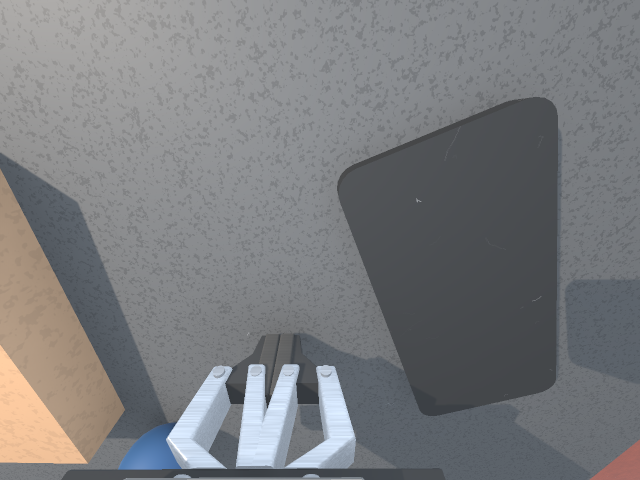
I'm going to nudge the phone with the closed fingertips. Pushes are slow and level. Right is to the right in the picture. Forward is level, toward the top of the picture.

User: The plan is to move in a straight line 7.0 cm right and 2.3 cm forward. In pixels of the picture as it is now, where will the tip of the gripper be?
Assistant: [430, 309]

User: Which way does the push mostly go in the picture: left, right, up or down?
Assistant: right

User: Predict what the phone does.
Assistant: It slides along with almost no turn.
